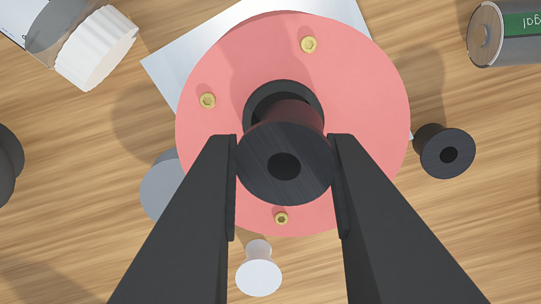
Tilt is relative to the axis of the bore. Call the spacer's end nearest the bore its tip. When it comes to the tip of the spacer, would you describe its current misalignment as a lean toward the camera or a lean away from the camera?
Toward
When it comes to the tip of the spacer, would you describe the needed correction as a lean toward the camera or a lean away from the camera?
Away
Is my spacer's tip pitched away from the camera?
No.
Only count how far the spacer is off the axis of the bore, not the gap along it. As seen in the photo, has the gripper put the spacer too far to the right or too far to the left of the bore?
It has put it too far to the right.
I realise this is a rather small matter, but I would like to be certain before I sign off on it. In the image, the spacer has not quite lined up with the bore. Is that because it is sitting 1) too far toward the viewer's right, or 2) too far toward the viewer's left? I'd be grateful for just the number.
1
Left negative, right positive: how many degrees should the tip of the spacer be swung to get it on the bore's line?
-12°
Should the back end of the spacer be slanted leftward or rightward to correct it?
It should be slanted rightward.
